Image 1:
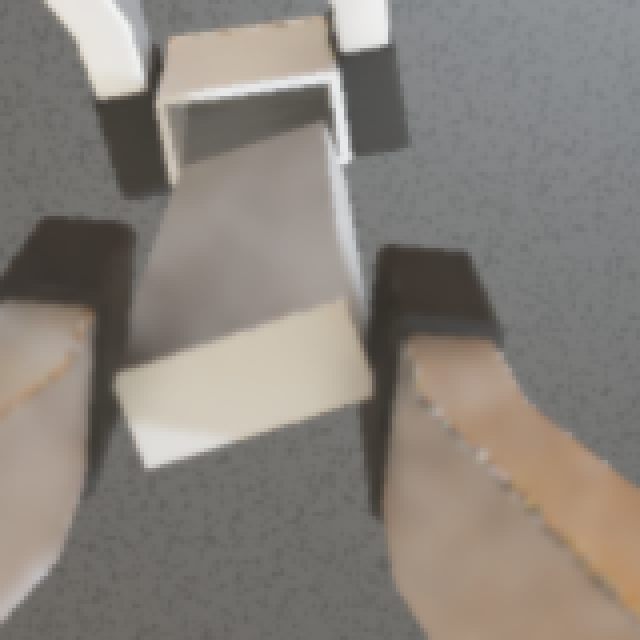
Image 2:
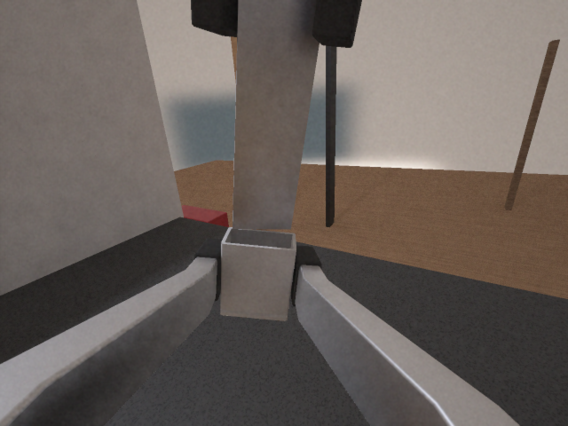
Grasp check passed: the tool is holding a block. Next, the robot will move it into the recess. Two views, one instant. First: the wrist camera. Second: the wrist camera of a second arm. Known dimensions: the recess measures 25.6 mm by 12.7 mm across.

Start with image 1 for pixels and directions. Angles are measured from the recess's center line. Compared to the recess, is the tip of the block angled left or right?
Right.
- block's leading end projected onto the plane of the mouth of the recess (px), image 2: (260, 232)
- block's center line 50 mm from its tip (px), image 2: (272, 86)
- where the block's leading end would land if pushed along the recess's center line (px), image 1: (262, 163)
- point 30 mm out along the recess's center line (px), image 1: (255, 212)
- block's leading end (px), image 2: (261, 222)
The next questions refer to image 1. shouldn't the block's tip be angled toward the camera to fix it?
yes
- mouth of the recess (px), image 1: (254, 131)
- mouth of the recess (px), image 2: (260, 238)
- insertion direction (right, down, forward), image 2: [-0.09, 0.93, 0.37]
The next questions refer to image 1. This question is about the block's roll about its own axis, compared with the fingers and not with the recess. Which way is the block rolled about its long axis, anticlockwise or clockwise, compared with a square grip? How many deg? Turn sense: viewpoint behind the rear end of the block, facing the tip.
anticlockwise, 24°
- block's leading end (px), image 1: (263, 174)
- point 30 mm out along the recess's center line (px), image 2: (266, 161)
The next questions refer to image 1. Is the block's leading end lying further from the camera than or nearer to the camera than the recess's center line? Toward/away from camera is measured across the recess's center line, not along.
further
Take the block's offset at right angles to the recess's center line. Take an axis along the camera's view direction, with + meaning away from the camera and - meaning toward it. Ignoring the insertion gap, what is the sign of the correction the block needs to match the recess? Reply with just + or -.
-
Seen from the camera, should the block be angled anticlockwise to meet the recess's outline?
No
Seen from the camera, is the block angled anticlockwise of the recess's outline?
Yes
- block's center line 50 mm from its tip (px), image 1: (252, 294)
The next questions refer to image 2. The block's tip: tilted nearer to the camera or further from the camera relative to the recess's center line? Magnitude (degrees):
further, 7°
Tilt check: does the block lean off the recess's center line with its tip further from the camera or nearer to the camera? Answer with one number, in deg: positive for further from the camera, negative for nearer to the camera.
7
